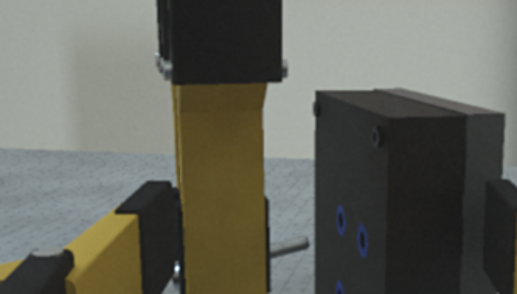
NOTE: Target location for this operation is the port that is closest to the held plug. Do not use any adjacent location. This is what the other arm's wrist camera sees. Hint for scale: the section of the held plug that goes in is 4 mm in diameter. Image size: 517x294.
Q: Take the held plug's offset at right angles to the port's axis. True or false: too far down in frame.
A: True
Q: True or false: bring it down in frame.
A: False
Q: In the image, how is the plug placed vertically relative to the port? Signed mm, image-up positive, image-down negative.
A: -5.5 mm
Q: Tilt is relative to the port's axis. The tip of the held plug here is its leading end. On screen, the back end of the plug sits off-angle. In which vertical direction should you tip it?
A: Up
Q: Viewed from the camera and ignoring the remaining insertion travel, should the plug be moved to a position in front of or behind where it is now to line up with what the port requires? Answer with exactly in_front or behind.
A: behind
